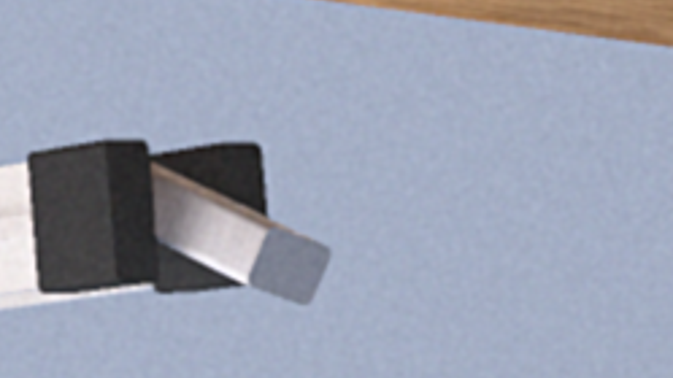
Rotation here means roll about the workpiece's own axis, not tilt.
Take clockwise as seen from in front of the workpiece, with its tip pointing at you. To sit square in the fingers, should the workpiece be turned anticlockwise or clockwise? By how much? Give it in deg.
Anticlockwise, 13°

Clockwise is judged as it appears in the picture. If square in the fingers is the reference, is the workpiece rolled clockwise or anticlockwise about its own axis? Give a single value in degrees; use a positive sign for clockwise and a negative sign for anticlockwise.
13

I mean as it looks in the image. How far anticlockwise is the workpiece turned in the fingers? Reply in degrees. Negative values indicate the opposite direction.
-13
